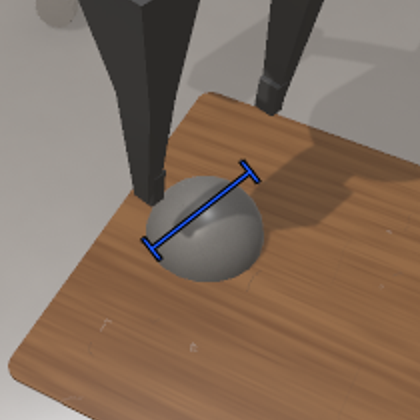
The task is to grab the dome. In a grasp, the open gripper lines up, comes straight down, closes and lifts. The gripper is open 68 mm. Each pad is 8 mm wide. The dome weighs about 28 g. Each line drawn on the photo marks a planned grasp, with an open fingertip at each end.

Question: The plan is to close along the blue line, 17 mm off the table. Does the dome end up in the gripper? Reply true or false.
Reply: false
